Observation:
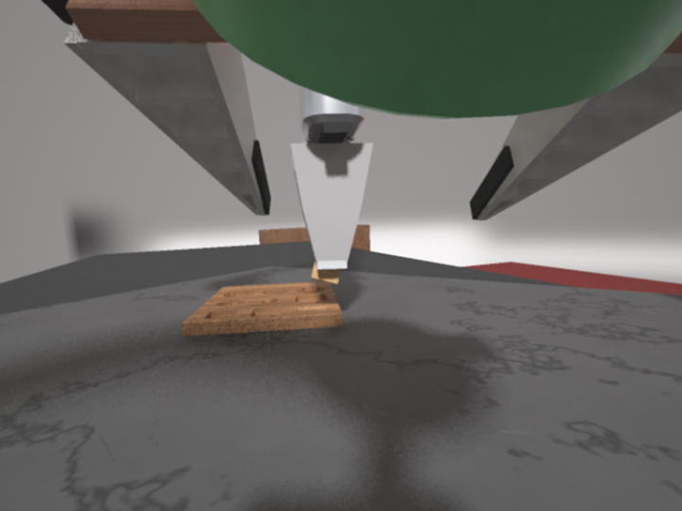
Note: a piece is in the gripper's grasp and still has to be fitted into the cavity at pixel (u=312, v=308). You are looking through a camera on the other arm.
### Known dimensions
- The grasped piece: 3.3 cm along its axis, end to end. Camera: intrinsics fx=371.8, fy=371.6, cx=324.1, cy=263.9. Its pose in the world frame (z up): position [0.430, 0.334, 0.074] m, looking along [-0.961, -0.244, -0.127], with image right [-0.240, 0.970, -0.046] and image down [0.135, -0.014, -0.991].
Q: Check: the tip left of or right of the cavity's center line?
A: Right
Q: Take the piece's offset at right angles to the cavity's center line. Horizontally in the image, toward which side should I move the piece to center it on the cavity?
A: The left.
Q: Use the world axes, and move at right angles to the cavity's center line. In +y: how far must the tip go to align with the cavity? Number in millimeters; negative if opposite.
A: -10.7
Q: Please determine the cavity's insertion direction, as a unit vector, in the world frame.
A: [0.00, 0.00, -1.00]
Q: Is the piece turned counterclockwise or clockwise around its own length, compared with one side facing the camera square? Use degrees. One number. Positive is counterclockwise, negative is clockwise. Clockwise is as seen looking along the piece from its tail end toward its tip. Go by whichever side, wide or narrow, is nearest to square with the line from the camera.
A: +7
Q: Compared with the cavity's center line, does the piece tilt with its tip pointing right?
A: No
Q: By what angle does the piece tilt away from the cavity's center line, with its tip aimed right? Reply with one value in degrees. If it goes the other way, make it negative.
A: -17
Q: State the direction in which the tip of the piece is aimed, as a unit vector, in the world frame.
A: [0.06, -0.29, -0.96]
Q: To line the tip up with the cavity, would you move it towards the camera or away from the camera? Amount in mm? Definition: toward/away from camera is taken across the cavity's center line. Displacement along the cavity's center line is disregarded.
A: Unclear from this view: probably between 0.0 mm and 12.0 mm away. A closer look or another angle would help.
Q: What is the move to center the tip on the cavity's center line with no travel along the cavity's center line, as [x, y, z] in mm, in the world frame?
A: [-5.8, -10.7, 0.0]
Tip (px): (323, 280)
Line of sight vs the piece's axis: 80 degrees
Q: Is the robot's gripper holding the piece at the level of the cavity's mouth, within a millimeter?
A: No
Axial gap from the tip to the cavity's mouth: 21.3 mm
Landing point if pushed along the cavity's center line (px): (325, 311)
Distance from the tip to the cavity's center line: 12.2 mm
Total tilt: 17 degrees
